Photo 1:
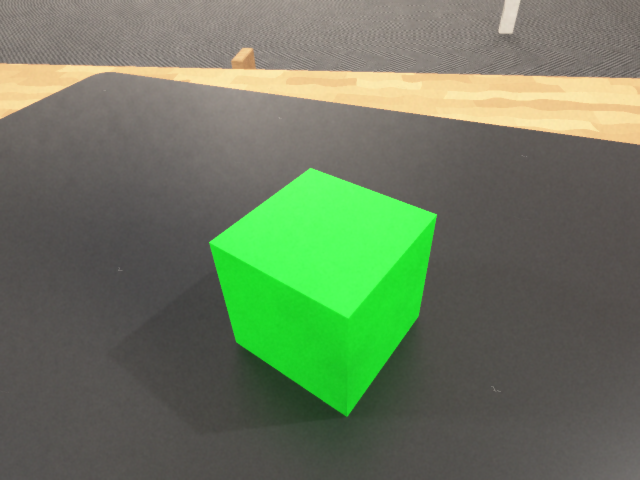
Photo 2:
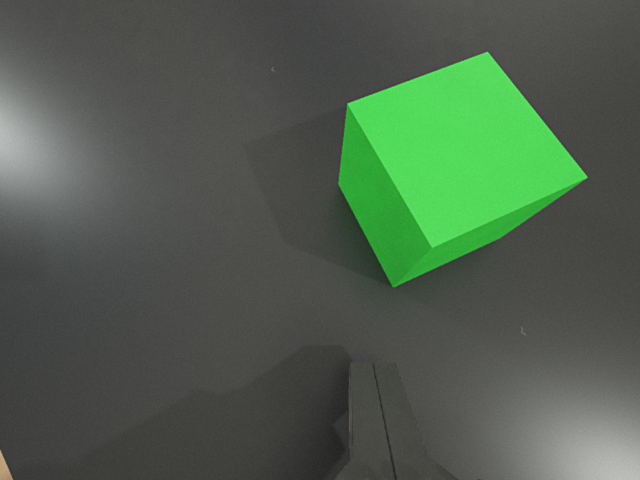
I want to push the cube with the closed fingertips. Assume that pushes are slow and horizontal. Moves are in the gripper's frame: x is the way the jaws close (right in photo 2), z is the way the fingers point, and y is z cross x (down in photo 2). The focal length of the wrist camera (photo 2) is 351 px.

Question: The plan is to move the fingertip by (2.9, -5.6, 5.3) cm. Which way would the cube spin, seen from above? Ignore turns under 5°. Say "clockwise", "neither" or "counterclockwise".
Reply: neither
